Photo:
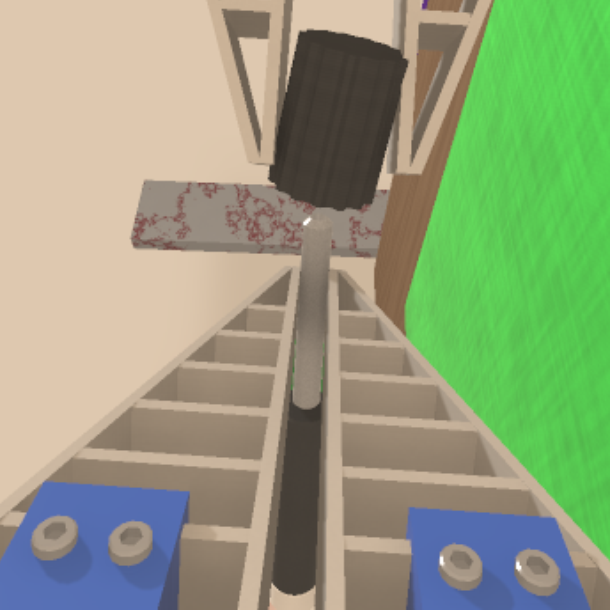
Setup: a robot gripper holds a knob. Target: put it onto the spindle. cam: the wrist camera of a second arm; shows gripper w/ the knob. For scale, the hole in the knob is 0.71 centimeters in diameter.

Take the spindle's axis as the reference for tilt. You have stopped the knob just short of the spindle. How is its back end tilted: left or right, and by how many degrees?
Right, 9°

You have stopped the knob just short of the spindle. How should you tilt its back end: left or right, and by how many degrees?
Left, 9°

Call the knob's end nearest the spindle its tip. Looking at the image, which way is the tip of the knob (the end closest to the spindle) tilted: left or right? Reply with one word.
left

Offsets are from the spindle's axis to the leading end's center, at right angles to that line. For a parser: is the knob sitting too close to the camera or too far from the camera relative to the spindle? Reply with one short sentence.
It is too close to the camera.
